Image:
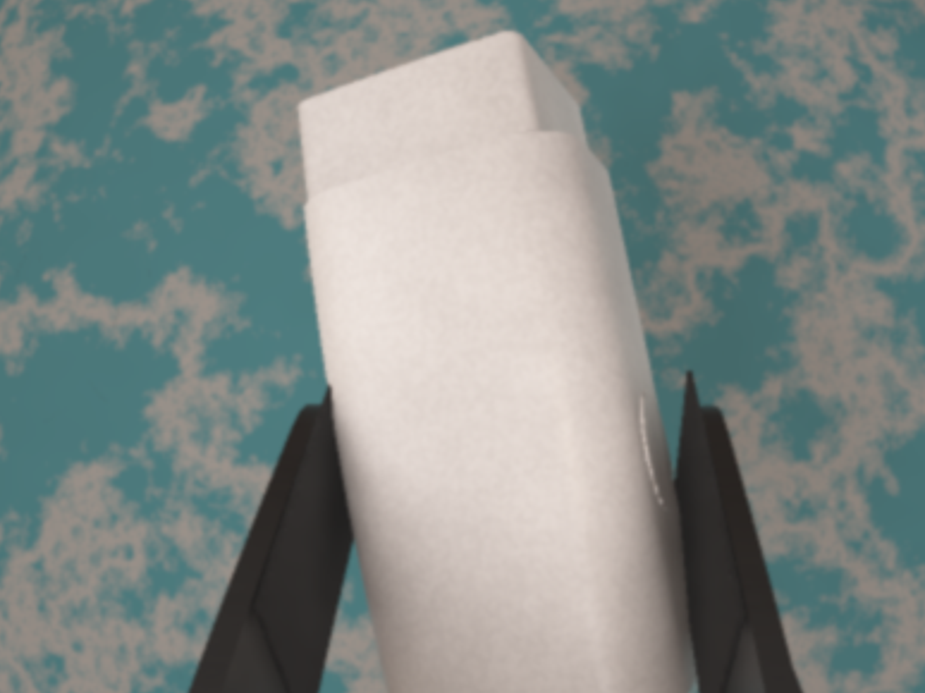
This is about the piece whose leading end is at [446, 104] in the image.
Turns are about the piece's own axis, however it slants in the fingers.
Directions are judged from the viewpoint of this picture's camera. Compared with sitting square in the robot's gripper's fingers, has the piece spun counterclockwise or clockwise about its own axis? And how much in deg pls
Counterclockwise, 17°
